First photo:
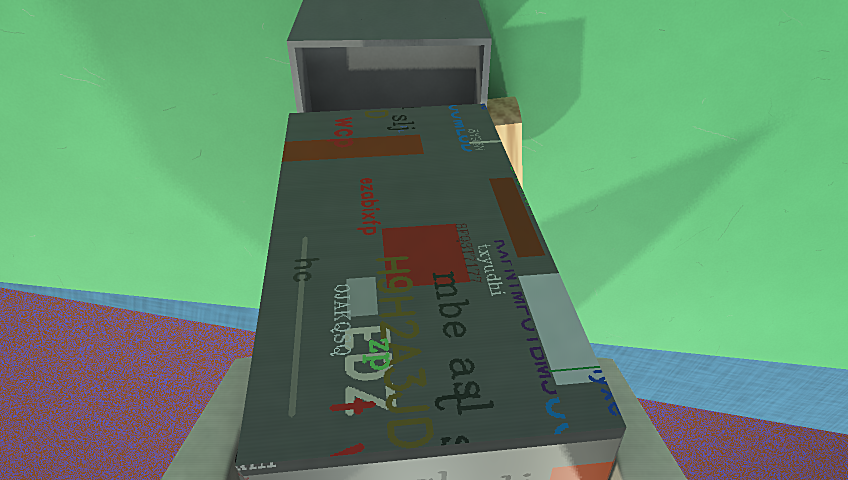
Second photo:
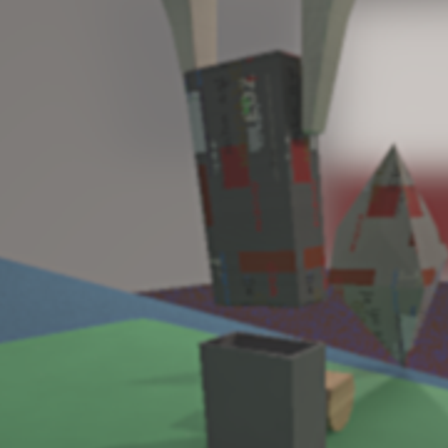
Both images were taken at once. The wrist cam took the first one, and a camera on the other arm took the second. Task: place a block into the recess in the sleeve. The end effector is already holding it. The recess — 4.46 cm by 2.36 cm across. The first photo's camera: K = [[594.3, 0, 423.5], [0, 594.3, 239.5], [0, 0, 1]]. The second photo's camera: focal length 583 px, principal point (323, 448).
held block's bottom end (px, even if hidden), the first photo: (389, 150)
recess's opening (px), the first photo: (391, 93)
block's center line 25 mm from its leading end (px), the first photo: (398, 212)
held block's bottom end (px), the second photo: (270, 302)
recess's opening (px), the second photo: (262, 343)
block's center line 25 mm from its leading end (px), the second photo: (264, 239)
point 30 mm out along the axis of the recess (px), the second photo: (259, 270)
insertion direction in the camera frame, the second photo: [0.00, 0.91, 0.41]
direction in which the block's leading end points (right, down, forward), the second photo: [0.07, 0.92, 0.38]
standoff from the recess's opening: 16 mm
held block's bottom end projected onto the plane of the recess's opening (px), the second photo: (272, 339)
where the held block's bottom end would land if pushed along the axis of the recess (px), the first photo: (390, 118)

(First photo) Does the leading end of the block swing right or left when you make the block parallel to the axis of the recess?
right

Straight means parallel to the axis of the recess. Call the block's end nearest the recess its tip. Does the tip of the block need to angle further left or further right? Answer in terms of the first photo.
Further right

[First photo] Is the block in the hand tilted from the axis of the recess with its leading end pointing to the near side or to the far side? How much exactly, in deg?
far side, 1 degree

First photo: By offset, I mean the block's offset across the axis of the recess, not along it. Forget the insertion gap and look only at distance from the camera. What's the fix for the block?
Move it toward the camera.

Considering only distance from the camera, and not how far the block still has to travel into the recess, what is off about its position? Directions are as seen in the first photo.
It is too far from the camera

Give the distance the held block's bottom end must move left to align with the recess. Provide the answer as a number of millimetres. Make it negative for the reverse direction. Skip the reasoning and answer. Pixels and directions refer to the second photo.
4

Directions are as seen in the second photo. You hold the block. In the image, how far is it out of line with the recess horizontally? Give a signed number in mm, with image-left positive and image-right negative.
-4 mm
